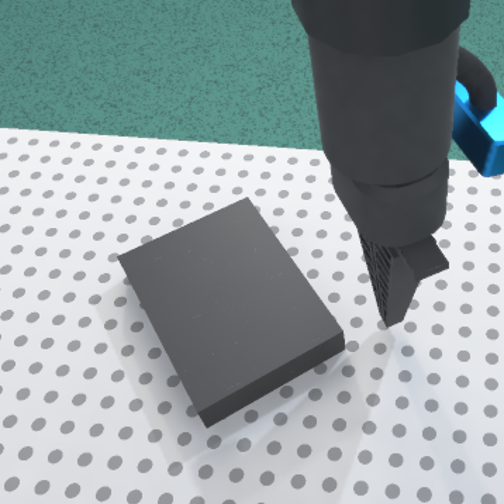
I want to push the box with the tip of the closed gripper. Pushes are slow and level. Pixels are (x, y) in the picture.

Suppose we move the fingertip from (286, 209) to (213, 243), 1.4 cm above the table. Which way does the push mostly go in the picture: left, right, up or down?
left

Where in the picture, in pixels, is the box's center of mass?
(229, 301)

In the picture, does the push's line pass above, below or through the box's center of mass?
Above it

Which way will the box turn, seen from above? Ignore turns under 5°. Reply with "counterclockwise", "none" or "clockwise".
counterclockwise
